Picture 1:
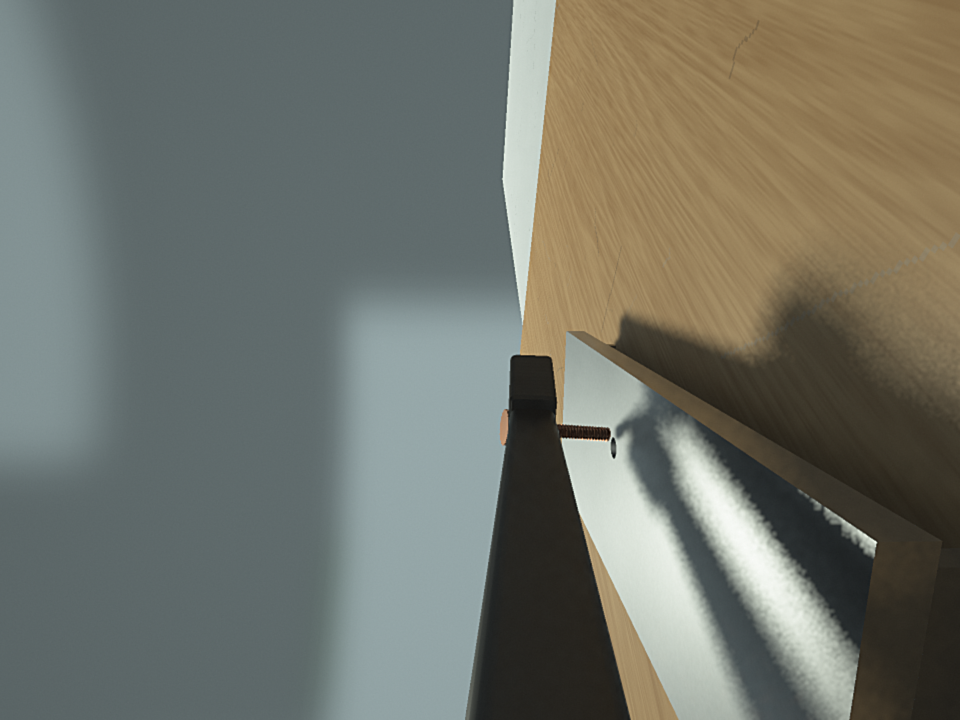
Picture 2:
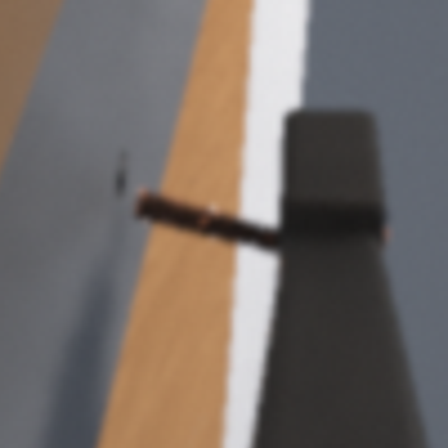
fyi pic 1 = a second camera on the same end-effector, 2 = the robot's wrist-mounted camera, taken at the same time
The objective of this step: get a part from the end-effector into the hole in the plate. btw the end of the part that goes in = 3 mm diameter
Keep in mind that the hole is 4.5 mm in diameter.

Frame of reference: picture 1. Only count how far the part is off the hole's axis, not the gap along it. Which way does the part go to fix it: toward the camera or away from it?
Away from the camera, 1.4 mm.
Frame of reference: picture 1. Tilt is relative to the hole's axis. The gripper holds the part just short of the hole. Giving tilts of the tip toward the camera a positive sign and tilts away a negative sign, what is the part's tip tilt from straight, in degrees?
-8°
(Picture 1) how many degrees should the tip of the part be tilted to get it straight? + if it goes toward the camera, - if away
+8°
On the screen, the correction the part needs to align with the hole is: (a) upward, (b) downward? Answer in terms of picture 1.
(b) downward
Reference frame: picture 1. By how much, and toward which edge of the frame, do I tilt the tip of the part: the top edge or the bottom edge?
4° toward the top edge
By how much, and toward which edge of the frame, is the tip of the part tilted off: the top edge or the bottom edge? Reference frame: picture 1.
4° toward the bottom edge
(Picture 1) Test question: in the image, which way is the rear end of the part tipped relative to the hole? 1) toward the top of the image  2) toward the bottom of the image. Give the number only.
1
